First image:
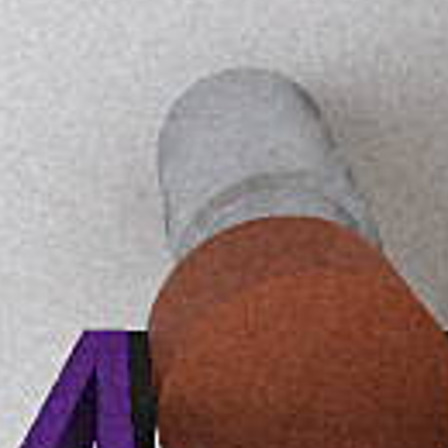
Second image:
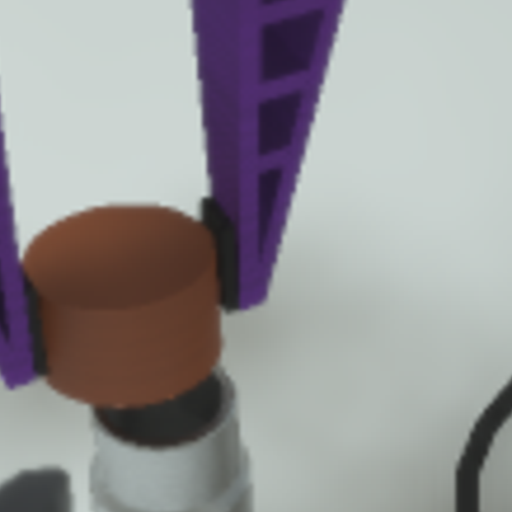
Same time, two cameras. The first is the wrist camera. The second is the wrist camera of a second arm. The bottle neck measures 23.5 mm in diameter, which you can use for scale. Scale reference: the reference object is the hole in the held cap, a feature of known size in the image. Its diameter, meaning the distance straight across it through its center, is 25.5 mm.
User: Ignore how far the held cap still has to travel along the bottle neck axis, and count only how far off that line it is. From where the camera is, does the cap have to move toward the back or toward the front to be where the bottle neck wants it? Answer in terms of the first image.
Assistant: back
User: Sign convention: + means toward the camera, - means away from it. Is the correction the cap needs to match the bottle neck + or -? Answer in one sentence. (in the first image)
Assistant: The correction is -.
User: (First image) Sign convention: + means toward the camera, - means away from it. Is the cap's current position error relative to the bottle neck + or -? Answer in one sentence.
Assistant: The error is +.
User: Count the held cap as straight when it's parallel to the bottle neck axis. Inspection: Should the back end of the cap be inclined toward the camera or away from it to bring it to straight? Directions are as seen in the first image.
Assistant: The back end should be inclined 6° away from the camera.
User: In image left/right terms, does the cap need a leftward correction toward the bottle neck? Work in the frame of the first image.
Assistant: No
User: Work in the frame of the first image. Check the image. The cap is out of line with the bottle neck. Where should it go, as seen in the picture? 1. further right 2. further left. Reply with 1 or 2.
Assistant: 1
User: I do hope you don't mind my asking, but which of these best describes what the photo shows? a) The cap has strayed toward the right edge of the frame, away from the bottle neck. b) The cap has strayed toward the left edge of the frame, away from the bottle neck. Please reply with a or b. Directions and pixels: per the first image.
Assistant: b
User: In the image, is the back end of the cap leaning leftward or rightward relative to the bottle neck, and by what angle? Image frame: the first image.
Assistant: Rightward, 4°
